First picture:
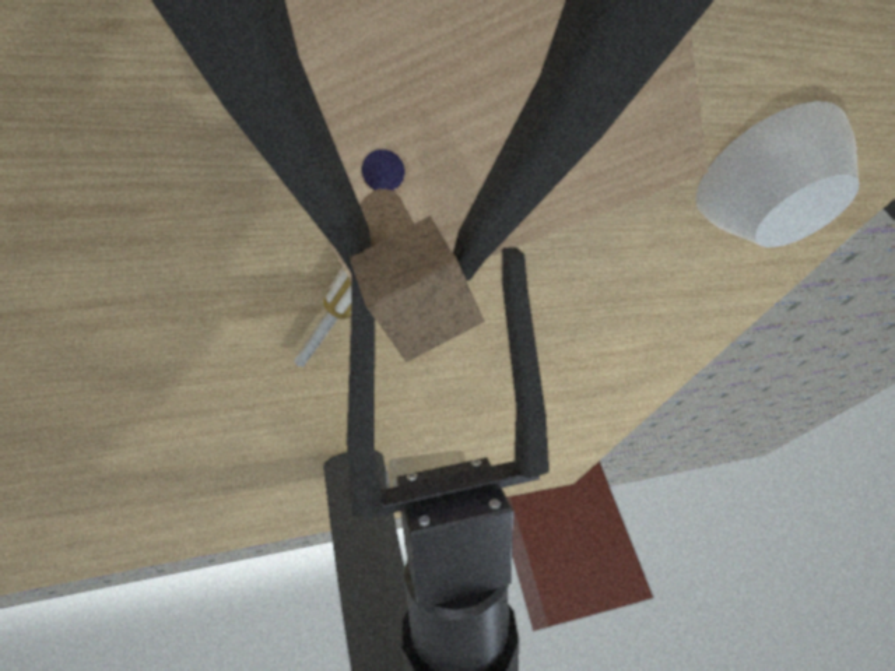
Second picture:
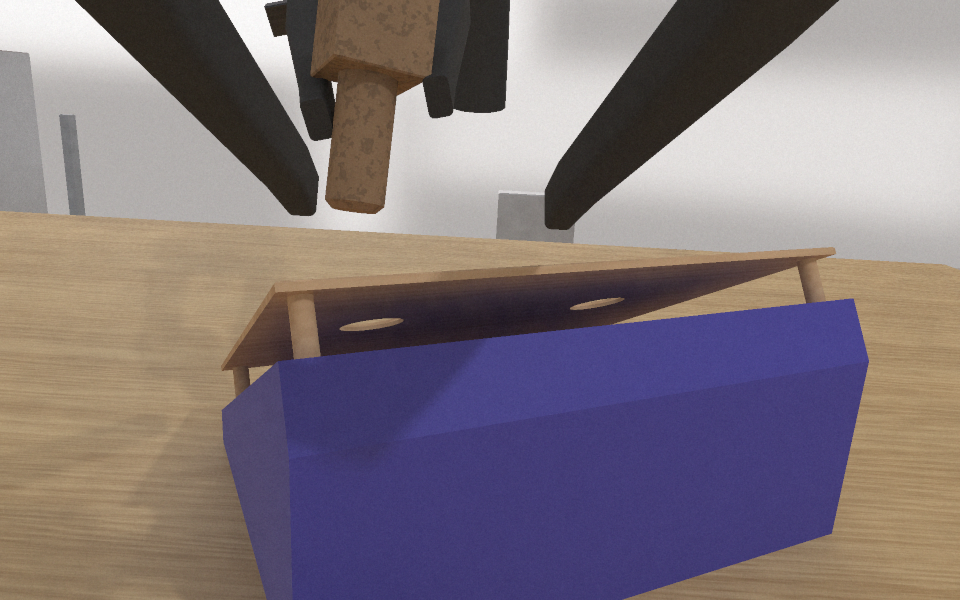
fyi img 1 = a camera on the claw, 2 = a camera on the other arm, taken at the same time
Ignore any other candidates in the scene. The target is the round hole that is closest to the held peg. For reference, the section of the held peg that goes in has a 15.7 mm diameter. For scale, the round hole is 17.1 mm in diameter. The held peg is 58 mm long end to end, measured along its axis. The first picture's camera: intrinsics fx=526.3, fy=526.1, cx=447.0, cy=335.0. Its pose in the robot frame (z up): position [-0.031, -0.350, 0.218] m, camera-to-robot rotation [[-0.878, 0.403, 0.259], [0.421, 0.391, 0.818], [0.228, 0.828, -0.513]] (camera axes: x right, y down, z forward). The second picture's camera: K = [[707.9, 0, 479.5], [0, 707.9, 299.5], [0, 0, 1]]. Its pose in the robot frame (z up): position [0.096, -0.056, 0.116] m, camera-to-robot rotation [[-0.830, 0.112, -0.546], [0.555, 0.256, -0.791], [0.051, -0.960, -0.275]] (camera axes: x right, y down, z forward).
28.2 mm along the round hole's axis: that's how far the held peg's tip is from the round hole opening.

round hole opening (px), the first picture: [383, 172]
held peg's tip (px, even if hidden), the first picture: [379, 207]
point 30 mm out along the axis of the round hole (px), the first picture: [379, 195]
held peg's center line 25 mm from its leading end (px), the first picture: [398, 248]
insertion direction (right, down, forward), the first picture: [-0.06, -0.52, 0.85]
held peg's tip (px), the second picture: [353, 210]
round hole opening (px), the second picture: [370, 316]
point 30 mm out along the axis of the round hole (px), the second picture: [356, 209]
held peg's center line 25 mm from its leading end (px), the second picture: [364, 116]
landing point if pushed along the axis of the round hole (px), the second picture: [367, 314]
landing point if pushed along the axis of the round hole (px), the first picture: [383, 184]
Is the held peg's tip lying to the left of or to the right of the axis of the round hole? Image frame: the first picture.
right
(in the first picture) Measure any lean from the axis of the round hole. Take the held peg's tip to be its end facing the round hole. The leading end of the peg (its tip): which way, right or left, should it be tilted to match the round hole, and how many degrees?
Right, 17°
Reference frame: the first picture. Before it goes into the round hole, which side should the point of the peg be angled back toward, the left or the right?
It should be angled back toward the right.
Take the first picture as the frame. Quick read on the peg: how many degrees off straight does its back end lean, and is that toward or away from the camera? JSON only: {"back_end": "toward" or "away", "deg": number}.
{"back_end": "away", "deg": 9}
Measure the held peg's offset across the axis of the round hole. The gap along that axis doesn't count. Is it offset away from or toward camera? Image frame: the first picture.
Away
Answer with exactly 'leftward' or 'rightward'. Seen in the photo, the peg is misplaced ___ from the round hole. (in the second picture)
leftward
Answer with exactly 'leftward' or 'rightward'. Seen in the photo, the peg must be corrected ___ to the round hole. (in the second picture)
rightward
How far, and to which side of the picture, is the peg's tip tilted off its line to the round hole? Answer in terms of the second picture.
14° to the left
